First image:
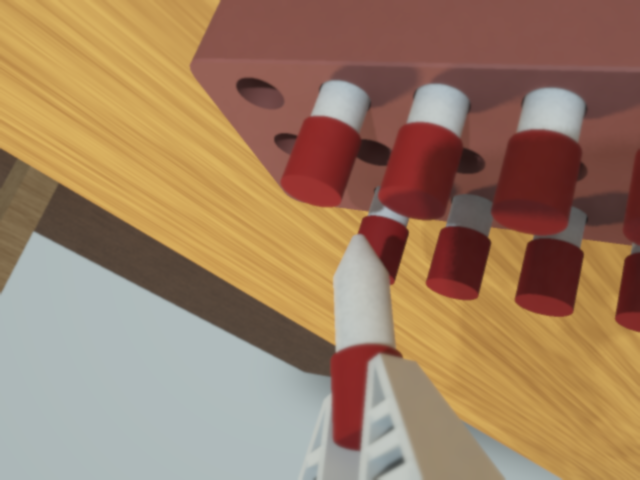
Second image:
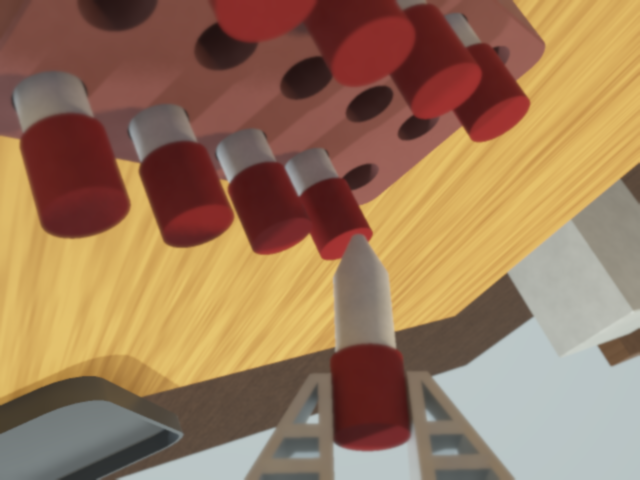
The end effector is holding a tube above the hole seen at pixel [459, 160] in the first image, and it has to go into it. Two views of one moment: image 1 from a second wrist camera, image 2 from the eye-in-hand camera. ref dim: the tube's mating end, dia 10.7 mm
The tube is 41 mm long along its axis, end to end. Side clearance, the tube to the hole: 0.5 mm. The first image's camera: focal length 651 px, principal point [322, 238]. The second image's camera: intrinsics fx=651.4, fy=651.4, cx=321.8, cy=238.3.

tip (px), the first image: [358, 238]
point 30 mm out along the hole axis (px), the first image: [425, 281]
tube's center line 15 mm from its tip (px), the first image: [362, 301]
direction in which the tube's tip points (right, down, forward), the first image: [-0.02, -0.80, 0.60]
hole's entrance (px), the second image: [307, 78]
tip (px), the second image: [358, 238]
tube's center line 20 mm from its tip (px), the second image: [363, 325]
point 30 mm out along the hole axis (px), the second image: [373, 201]
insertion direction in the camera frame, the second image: [-0.40, -0.82, 0.41]
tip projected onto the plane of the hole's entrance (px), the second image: [304, 133]
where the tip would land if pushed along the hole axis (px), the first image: [395, 123]
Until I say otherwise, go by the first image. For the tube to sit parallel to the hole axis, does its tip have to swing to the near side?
yes
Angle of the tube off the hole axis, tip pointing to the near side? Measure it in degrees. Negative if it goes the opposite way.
-16.8
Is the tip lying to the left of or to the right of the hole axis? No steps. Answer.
left
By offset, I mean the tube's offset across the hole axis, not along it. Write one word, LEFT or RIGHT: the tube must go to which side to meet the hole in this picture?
RIGHT
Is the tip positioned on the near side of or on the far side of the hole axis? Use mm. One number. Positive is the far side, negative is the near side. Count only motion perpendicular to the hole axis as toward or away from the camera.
-8
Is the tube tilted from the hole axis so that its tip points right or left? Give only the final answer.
left
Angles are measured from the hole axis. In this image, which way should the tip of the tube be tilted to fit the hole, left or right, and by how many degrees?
Right, 18.4 degrees
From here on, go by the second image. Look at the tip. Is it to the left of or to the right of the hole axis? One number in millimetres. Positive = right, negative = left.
-6
